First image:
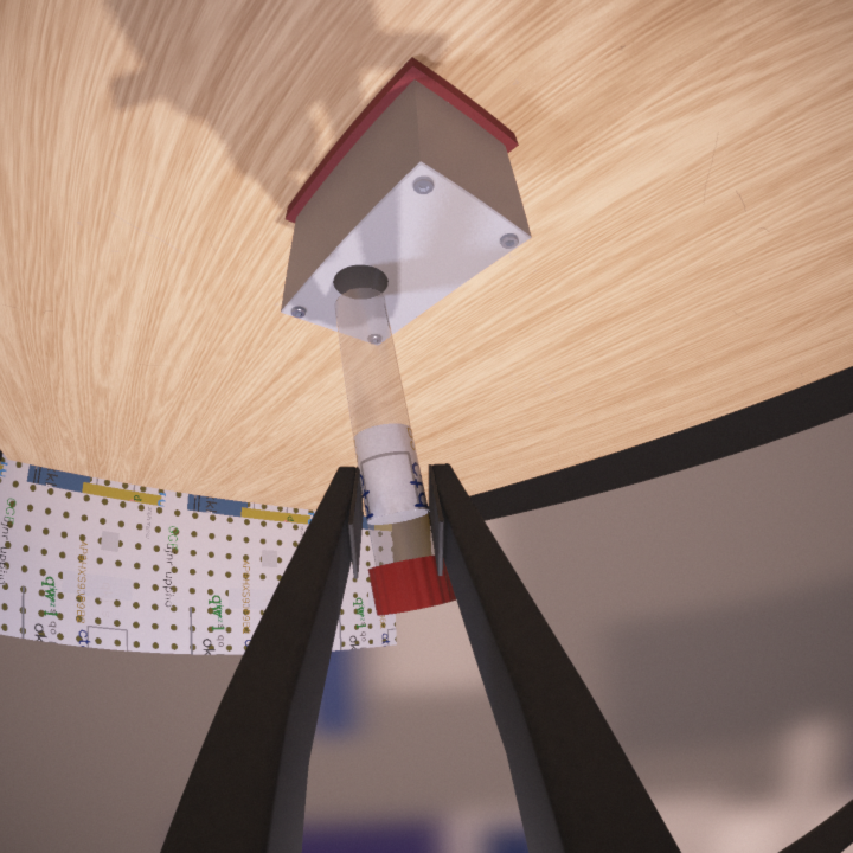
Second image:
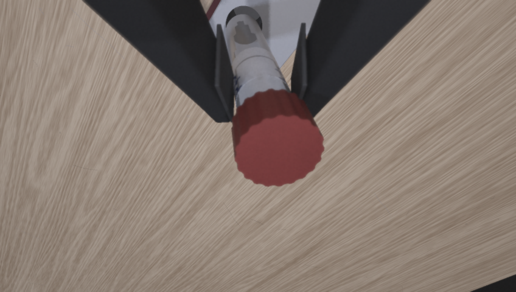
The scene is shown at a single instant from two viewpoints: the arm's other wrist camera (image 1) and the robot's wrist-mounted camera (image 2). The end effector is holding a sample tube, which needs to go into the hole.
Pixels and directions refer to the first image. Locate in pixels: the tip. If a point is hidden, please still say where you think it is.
(359, 301)
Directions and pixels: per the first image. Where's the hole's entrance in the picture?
(360, 282)
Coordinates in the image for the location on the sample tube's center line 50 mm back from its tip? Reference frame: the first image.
(382, 433)
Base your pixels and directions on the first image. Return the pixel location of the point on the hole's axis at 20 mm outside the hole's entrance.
(359, 328)
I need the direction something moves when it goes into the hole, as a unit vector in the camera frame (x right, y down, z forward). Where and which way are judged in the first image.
[-0.05, -0.93, 0.35]
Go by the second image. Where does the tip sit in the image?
(242, 32)
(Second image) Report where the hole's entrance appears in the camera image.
(244, 25)
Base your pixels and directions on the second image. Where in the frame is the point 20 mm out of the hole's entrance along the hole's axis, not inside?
(241, 37)
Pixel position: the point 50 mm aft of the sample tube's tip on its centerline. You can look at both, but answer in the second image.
(254, 69)
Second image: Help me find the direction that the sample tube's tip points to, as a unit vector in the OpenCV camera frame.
[-0.12, -0.62, 0.78]
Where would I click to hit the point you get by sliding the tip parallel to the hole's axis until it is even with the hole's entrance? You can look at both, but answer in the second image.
(243, 27)
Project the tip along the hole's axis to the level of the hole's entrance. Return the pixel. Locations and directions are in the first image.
(360, 284)
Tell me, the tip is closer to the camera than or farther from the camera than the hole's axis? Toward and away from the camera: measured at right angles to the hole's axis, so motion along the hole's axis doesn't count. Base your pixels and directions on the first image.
Farther
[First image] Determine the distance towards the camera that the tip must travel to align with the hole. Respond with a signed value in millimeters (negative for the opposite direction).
1.0
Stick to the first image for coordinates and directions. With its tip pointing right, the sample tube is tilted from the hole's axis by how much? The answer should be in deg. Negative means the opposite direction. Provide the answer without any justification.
-8.8
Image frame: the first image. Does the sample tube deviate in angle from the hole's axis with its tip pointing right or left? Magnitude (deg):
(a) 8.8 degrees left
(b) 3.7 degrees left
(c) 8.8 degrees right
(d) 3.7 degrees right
a
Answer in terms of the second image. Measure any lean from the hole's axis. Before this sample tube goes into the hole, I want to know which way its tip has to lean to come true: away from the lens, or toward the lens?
Toward the lens
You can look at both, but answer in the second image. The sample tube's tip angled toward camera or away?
away
